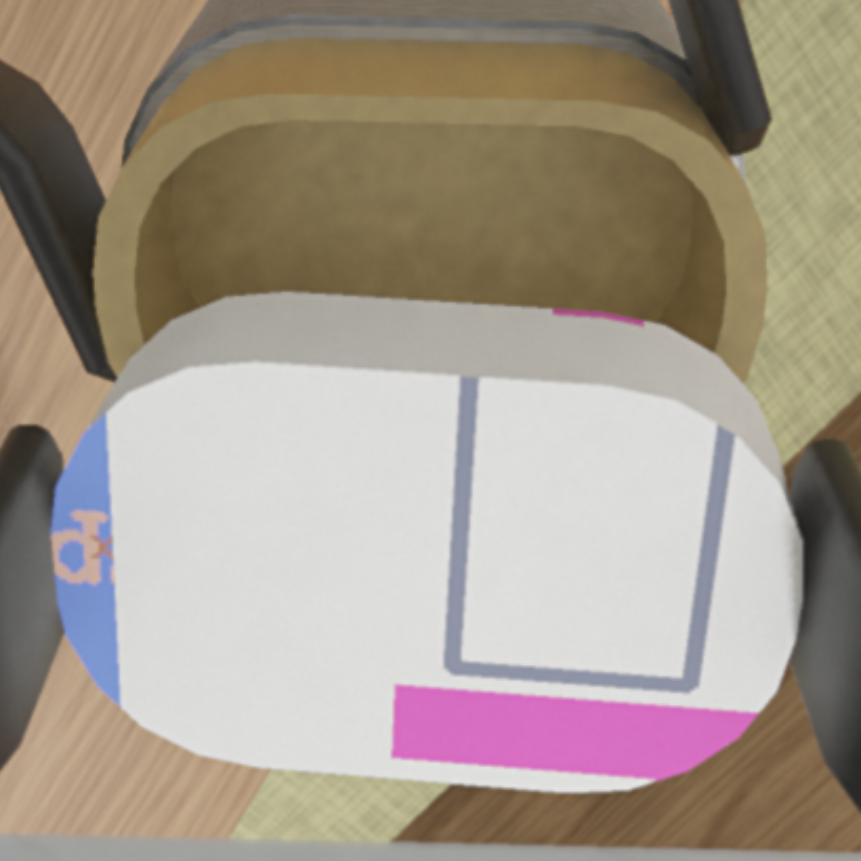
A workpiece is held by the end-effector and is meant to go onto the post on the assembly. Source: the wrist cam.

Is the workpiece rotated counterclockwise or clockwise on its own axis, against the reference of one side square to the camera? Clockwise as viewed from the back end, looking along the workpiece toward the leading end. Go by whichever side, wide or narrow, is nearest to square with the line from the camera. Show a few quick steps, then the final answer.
Across its leading end, its midline runs from (100,476) to (775,524)
Square to the camera, that would run from (100,448) to (769,551)
So it's rolled about 5° counterclockwise
Answer: Counterclockwise

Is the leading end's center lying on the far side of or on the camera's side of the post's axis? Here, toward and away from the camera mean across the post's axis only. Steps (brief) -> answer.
Leading end at (434,499), post at (429,299)
Gap along the axis ≈ 1.8 mm
Pushed straight on, it lands at (434,489)
Its miss has a component of 190.1 px away from the camera
Scale that way ≈ 12.35 px/mm
Offset = 190.1 / 12.35 = 15.4 mm
Answer: Far side

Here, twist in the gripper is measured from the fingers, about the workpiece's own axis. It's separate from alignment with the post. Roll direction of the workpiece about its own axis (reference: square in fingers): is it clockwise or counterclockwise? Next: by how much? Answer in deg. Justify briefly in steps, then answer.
Across its leading end, its midline runs from (100,476) to (775,524)
Square in the fingers, that would run from (101,484) to (776,516)
So it's rolled about 2° clockwise
Answer: Clockwise, 2°

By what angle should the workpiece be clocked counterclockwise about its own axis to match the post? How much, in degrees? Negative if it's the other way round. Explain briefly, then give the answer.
Across its leading end, its midline runs from (100,476) to (775,524)
Matched to the post, that would run from (101,481) to (776,518)
So it's rolled about 1° clockwise
Answer: 1

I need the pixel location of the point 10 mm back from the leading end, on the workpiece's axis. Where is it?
(424,562)

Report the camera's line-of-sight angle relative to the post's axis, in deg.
20°
